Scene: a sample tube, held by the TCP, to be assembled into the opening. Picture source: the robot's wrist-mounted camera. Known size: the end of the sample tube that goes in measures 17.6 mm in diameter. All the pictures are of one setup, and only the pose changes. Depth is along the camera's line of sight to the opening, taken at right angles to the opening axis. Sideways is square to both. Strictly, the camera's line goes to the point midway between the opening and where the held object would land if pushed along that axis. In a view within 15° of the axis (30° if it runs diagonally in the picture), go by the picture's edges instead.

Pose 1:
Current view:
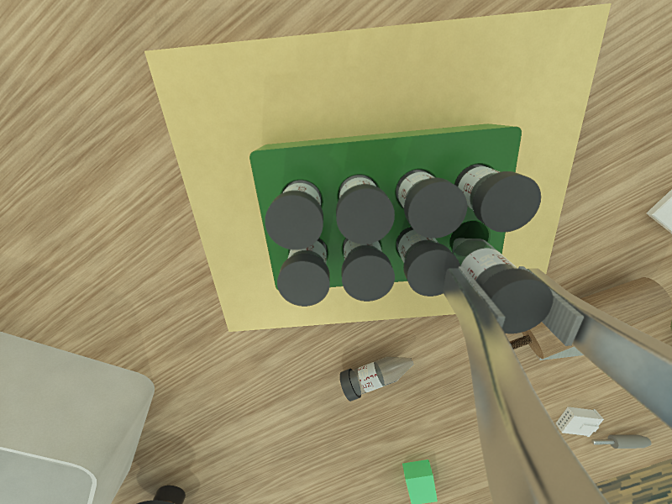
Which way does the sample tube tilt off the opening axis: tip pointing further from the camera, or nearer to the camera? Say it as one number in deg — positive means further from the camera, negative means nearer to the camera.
0

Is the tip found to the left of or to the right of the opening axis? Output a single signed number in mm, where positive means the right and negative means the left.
-4.8

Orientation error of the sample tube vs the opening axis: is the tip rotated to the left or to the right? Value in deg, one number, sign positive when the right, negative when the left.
0

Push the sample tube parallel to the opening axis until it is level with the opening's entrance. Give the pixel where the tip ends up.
x=456, y=241

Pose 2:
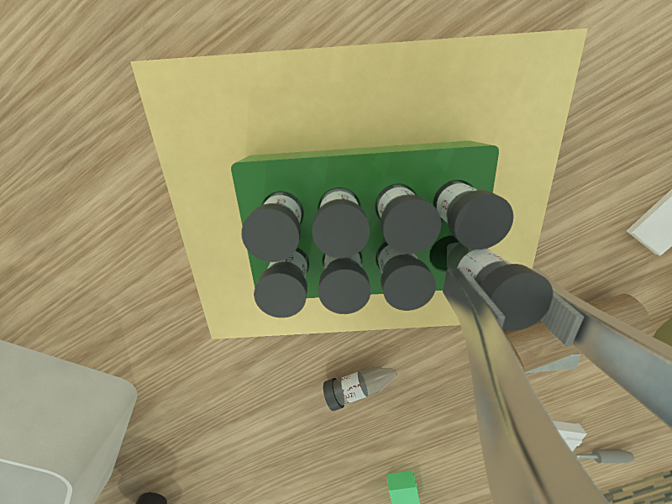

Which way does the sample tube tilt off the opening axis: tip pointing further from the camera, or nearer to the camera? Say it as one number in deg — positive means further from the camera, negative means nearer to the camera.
1

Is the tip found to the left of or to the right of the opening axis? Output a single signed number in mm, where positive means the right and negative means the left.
2.6

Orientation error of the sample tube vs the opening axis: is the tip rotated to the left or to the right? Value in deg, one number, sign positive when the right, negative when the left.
-5

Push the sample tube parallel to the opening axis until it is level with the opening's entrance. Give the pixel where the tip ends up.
x=450, y=247

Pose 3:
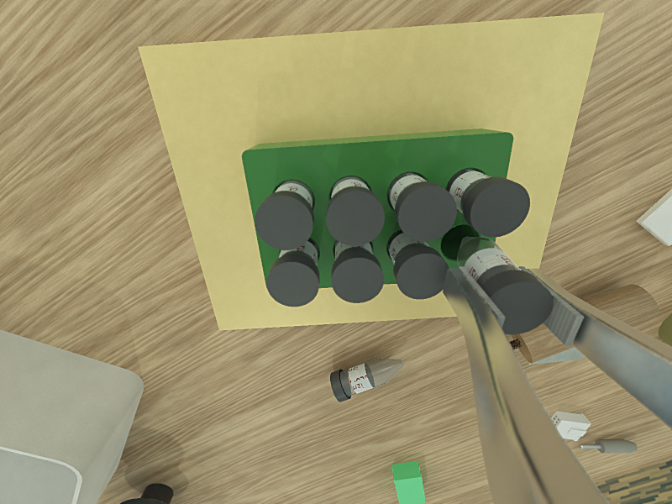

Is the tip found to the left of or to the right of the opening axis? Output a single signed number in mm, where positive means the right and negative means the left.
2.7

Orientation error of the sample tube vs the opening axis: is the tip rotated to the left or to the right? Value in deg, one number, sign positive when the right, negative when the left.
4

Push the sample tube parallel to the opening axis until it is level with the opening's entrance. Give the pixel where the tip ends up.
x=464, y=239

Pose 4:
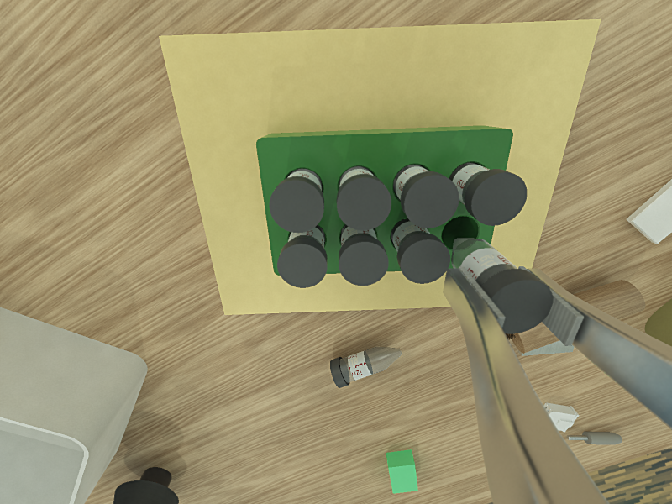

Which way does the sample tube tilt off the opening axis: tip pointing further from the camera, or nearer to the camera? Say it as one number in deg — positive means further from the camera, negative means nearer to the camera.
0

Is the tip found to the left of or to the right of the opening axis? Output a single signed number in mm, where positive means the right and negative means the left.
-3.5

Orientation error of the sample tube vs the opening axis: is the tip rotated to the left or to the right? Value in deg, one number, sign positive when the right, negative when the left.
0

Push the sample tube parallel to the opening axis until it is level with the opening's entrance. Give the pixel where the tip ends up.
x=450, y=233

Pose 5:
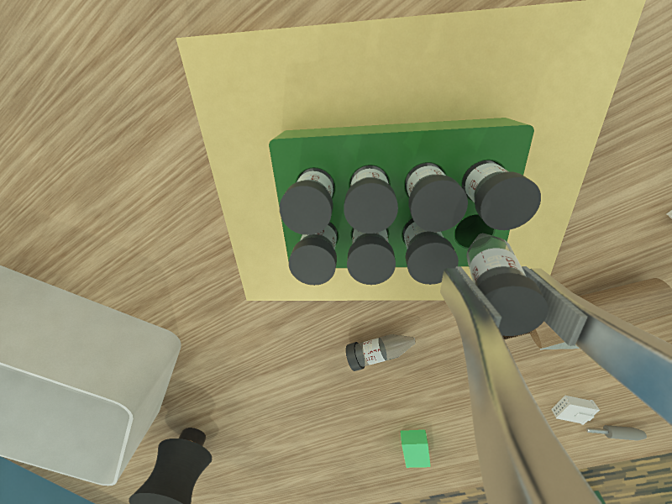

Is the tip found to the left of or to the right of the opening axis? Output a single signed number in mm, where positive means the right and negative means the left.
1.5

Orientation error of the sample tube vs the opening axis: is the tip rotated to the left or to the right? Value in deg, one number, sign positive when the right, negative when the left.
7

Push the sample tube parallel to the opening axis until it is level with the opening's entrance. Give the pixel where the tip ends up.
x=475, y=228

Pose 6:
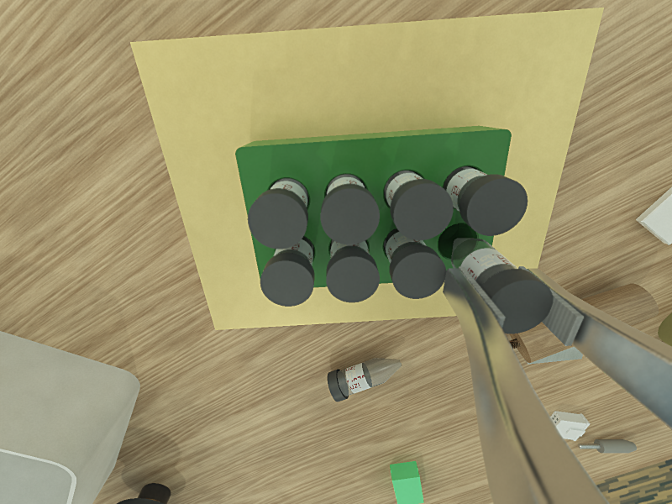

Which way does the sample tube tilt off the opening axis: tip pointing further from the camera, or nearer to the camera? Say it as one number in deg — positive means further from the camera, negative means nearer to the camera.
0

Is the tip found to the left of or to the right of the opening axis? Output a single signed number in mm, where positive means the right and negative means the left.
0.0

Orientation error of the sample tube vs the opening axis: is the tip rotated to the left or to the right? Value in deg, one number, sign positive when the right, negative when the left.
0

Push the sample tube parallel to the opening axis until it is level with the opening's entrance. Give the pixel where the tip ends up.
x=457, y=242

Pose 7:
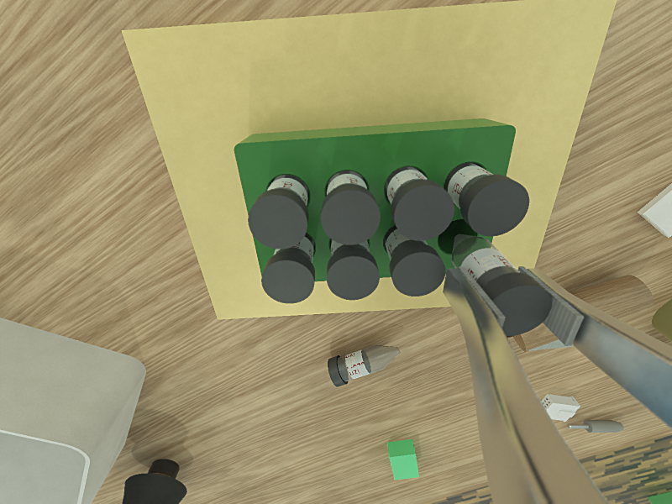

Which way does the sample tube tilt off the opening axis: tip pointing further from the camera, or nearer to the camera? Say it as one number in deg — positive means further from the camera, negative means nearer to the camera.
0

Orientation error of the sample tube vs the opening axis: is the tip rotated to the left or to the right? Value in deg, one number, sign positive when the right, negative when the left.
0

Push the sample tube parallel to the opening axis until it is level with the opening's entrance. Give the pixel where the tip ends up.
x=457, y=236

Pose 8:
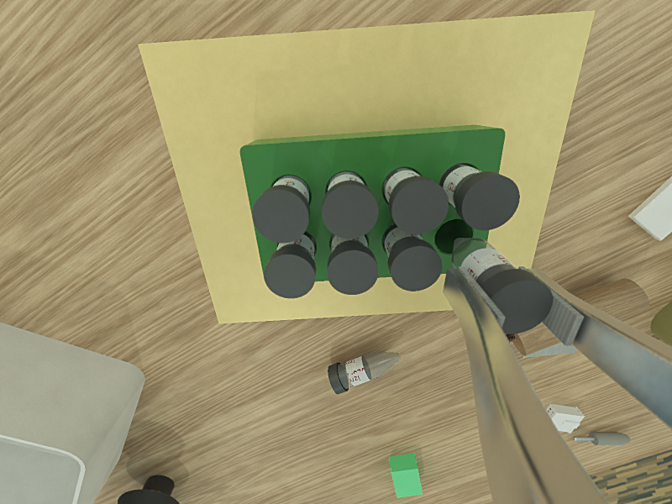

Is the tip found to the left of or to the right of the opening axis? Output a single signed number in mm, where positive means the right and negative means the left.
0.0

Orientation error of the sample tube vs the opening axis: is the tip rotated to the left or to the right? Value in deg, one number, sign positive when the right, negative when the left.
0

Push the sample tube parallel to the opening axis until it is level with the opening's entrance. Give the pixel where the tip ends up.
x=454, y=237
